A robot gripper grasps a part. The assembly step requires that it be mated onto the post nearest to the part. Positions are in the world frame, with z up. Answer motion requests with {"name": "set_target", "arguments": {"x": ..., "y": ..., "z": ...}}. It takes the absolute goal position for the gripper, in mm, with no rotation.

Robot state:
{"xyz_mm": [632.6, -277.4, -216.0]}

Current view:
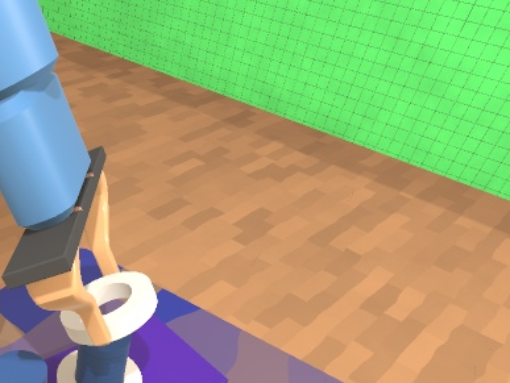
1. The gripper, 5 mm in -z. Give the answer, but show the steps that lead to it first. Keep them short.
Now at [632.6, -277.4, -216.0]
Move by [0.0, 0.0, -5.0]
x: 632.6 + 0.0 = 632.6
y: -277.4 + 0.0 = -277.4
z: -216.0 - 5.0 = -221.0
Answer: {"name": "set_target", "arguments": {"x": 632.6, "y": -277.4, "z": -221.0}}
